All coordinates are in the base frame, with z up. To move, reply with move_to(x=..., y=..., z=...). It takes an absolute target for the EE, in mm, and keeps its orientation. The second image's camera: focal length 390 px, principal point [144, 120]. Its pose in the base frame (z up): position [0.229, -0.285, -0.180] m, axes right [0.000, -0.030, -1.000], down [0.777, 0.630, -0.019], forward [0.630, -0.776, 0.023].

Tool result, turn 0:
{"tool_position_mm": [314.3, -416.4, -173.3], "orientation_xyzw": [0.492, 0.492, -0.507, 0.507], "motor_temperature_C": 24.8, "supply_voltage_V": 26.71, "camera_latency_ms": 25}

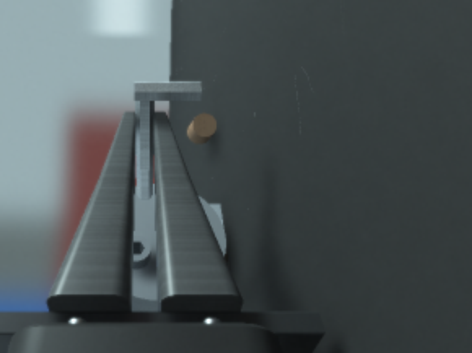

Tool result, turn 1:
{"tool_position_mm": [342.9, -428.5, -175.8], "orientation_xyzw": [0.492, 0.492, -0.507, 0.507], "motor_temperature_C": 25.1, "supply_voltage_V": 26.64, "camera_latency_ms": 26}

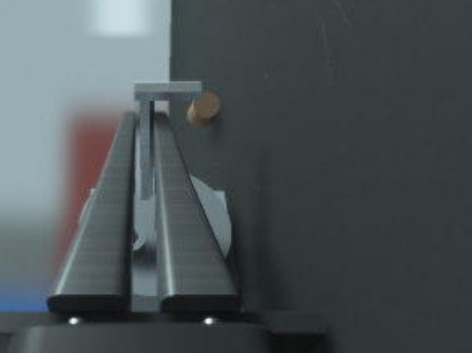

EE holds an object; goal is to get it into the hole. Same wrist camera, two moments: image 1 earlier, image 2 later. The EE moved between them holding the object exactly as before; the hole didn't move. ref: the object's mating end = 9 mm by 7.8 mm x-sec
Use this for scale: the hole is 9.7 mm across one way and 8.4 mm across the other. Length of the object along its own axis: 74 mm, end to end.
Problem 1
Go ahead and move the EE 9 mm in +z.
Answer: move_to(x=342.9, y=-428.5, z=-166.8)
